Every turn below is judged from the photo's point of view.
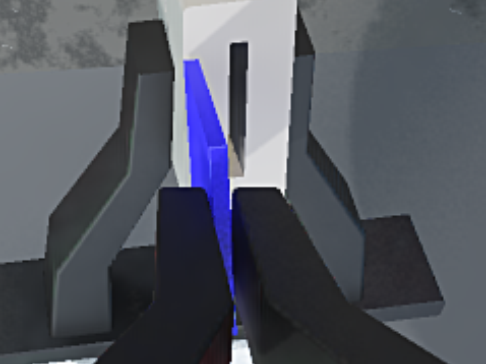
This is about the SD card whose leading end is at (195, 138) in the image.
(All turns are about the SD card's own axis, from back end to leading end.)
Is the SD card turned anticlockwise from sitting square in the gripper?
Yes

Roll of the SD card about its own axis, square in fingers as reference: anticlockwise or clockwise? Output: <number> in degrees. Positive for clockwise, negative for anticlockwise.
-5
